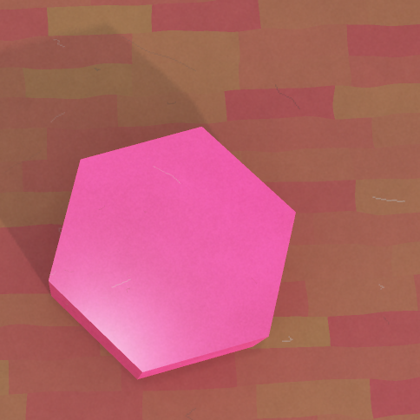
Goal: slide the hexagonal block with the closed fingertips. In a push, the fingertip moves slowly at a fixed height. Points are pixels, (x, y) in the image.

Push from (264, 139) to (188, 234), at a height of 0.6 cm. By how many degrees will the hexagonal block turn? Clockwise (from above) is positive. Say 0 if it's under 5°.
0

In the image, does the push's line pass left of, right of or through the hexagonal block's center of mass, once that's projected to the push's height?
Through it

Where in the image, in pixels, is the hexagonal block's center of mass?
(168, 255)

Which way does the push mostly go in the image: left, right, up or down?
down
